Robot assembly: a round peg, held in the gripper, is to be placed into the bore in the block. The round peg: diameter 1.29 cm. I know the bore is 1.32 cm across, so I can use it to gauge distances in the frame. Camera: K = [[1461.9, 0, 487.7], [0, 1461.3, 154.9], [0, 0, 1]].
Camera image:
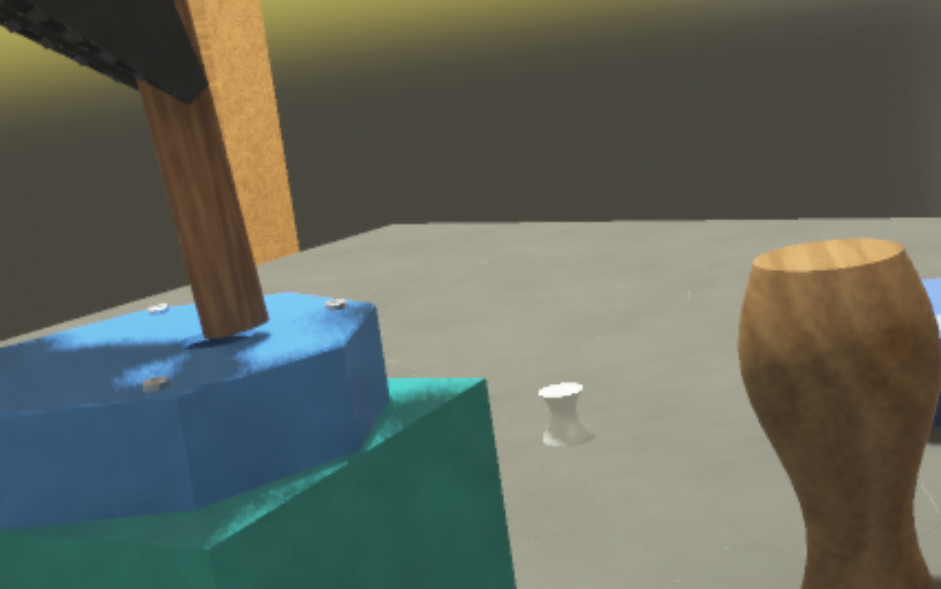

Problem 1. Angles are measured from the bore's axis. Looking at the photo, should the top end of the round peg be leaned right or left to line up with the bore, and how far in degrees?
Right, 5°
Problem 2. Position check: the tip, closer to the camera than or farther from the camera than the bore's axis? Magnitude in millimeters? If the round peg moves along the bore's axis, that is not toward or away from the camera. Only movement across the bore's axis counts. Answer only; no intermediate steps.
5.9 mm closer
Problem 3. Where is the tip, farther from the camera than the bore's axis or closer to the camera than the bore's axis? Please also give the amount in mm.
5.9 mm closer
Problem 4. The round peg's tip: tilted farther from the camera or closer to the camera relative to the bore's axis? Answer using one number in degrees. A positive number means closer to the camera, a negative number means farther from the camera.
+1
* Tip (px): (236, 327)
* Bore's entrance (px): (216, 338)
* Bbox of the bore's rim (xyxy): [182, 329, 249, 347]
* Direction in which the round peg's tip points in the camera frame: [0.23, 0.97, 0.10]
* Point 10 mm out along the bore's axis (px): (208, 288)
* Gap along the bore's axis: 2.4 mm
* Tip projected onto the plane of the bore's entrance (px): (238, 340)
